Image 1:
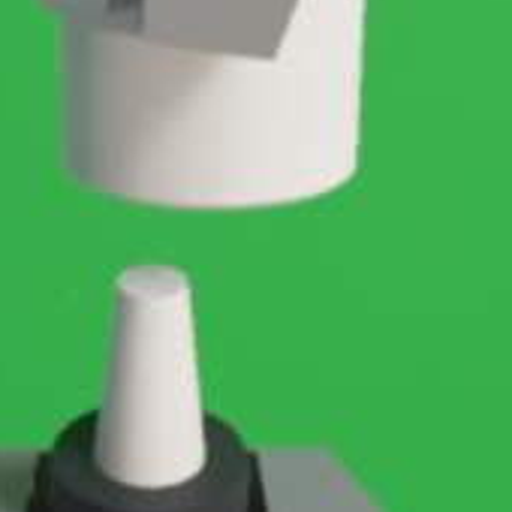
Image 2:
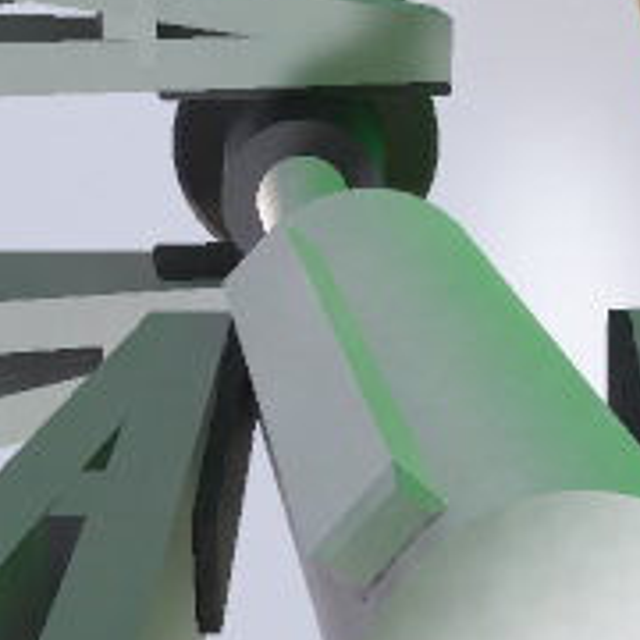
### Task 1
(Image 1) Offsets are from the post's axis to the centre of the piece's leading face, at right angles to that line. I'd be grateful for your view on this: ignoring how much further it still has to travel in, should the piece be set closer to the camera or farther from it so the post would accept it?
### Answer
closer
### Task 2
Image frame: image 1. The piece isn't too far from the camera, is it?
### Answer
Yes, it is.
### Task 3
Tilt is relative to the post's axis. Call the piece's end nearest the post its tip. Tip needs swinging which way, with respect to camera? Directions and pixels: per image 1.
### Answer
Away from the camera.
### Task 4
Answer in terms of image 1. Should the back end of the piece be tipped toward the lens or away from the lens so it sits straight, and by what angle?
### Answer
Toward the lens, 7.7°
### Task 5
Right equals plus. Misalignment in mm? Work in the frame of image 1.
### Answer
2.5 mm
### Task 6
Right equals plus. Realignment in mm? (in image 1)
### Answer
-2.5 mm
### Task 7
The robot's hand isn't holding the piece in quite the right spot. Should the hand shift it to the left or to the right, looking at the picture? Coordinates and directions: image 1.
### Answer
It should shift it to the left.
